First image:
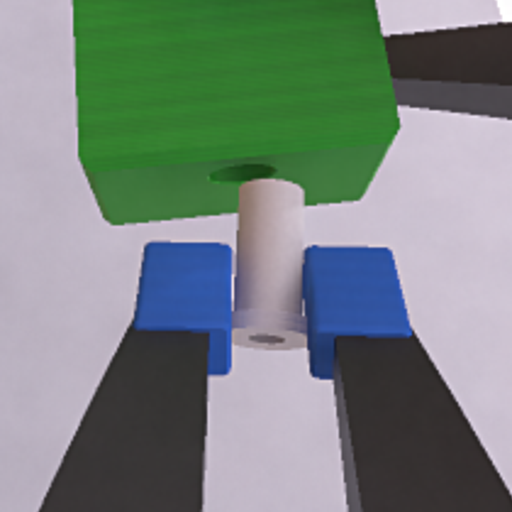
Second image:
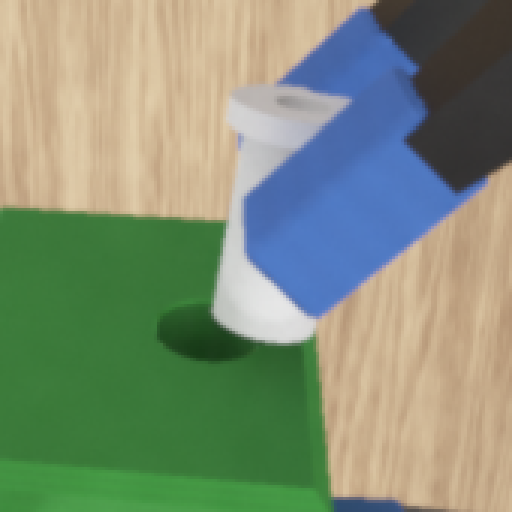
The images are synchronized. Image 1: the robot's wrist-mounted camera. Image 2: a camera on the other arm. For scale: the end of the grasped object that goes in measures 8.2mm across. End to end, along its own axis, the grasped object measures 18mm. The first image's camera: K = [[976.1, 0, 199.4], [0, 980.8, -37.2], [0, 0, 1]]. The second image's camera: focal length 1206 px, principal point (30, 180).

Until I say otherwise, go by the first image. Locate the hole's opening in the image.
(241, 174)
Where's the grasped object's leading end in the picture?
(271, 191)
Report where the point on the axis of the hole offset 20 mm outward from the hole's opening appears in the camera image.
(260, 334)
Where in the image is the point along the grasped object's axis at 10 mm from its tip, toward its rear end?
(268, 270)
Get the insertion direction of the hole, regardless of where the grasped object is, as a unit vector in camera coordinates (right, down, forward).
[-0.10, -0.88, 0.47]
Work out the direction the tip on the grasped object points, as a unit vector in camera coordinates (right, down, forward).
[0.07, -0.83, 0.55]
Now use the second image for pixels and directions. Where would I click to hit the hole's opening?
(208, 329)
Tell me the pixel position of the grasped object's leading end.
(263, 319)
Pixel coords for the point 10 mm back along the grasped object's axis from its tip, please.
(285, 203)
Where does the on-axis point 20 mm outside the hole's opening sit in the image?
(223, 114)
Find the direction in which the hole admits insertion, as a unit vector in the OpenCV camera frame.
[0.01, 0.89, 0.47]
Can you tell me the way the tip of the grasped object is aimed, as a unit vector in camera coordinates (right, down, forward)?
[-0.11, 0.94, 0.32]
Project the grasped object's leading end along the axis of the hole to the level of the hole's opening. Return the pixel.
(260, 356)
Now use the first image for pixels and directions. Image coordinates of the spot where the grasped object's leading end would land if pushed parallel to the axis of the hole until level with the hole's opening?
(267, 163)
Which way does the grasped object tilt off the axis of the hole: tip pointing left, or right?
right
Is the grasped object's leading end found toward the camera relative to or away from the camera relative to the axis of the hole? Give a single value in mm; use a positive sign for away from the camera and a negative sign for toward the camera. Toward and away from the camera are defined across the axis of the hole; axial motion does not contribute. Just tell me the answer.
-4.0
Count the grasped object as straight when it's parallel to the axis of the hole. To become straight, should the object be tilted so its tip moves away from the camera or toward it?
It should be tilted so its tip moves toward the camera.
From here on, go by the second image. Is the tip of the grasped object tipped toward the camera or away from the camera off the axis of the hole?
toward
